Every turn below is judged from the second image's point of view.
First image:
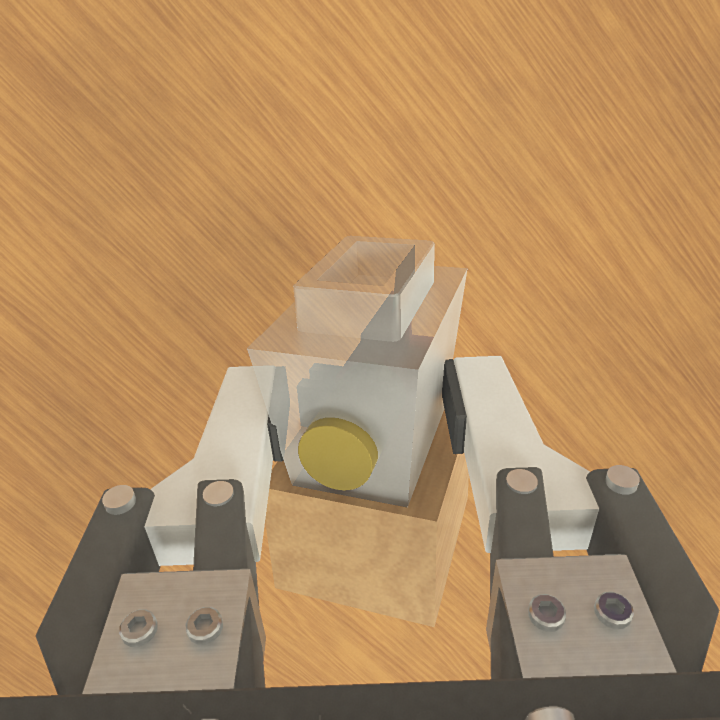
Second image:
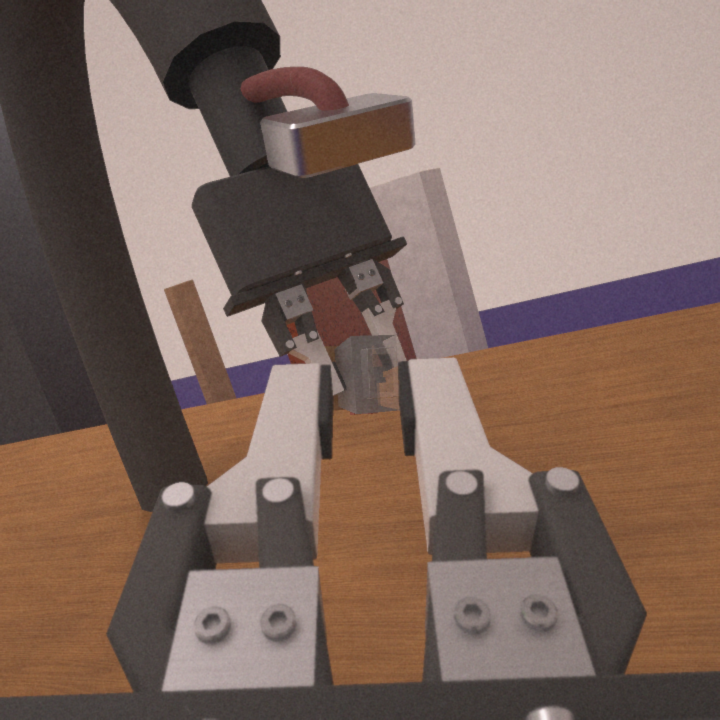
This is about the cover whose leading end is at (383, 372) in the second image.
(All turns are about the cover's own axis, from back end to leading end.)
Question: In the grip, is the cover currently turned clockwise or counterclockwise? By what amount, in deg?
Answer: clockwise, 19 degrees
